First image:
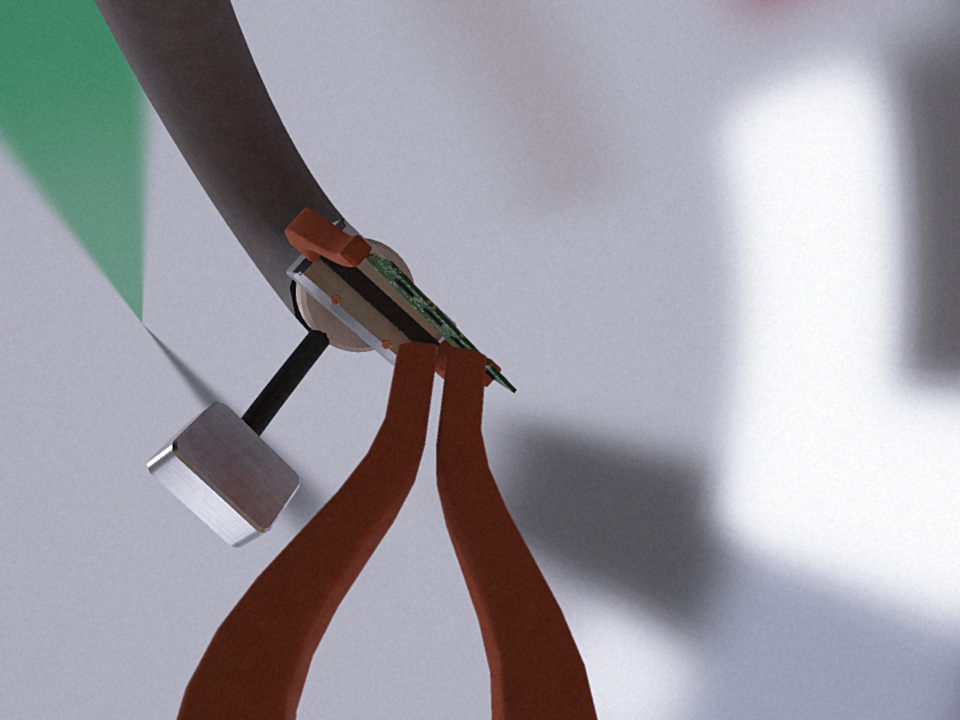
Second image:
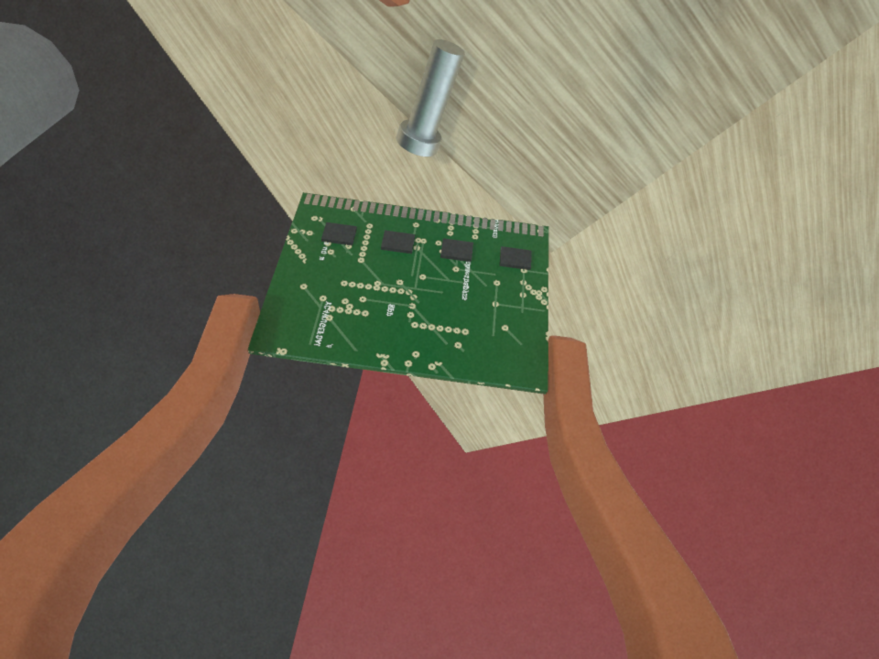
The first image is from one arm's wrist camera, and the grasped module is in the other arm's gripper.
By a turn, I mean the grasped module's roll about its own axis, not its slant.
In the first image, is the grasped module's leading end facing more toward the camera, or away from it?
toward
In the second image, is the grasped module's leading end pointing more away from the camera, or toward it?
away
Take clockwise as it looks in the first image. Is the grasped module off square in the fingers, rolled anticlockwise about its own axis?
no
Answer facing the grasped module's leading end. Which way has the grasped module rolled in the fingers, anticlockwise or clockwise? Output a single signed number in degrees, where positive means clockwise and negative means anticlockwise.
2.4
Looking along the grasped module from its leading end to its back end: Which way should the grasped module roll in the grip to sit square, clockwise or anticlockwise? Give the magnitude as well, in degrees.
anticlockwise, 2.4°
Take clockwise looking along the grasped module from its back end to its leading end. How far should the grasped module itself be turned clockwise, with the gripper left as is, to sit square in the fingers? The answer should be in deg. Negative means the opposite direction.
2.4
